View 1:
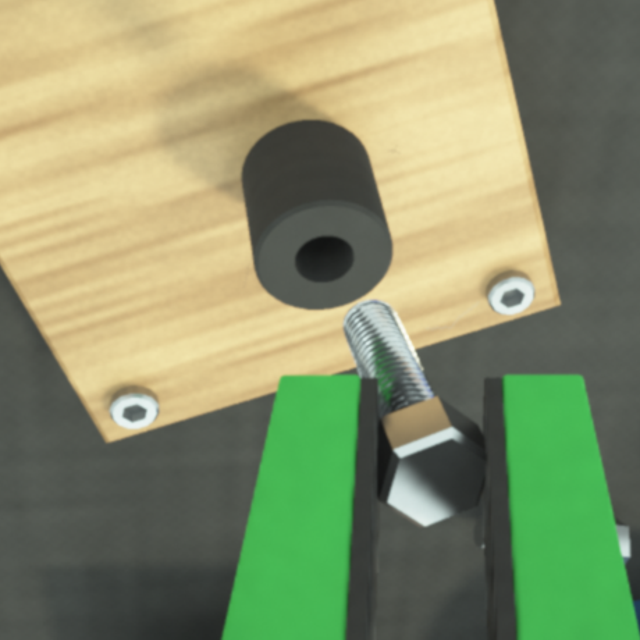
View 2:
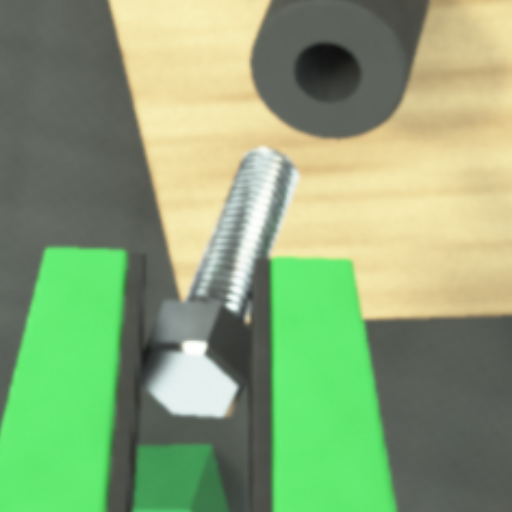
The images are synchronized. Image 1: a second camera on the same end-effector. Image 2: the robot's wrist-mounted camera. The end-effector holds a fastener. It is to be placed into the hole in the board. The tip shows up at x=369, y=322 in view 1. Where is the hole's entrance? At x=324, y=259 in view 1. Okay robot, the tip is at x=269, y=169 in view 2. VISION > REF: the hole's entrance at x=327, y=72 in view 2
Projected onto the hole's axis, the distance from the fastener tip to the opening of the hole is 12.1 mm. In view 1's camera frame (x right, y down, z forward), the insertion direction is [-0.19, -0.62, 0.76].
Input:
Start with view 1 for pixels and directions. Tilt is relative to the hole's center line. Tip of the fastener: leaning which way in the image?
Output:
Left
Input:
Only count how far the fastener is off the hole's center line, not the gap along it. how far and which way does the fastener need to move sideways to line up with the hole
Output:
2.7 mm left
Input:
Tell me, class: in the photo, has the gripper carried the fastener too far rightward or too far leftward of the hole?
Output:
It has carried it too far rightward.
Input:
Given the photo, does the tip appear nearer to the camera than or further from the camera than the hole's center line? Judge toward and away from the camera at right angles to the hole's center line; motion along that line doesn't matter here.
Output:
nearer
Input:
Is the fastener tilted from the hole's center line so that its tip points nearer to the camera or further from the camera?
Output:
further
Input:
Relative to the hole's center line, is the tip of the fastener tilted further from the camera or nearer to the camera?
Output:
further
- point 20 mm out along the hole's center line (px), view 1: x=356, y=407
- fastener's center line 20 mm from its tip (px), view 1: x=426, y=455
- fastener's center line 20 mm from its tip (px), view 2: x=200, y=350
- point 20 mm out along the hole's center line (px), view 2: x=283, y=203
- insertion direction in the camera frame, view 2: [0.23, -0.62, 0.75]
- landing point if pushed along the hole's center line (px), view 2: x=296, y=92
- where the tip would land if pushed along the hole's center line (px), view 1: x=349, y=237
